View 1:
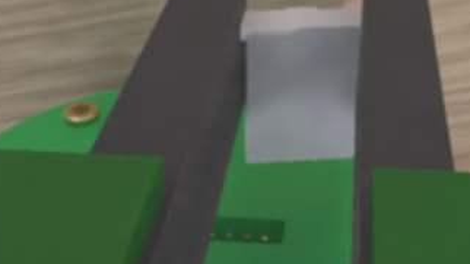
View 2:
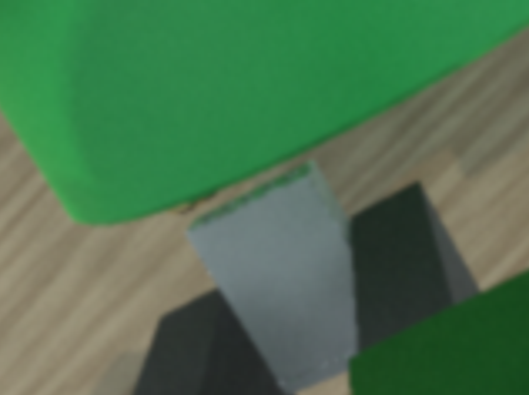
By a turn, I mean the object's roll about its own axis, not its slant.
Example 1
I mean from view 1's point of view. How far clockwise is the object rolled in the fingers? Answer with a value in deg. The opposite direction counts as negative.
-9.8
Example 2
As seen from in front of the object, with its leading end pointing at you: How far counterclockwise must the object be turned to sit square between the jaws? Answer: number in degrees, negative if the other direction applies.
9.8
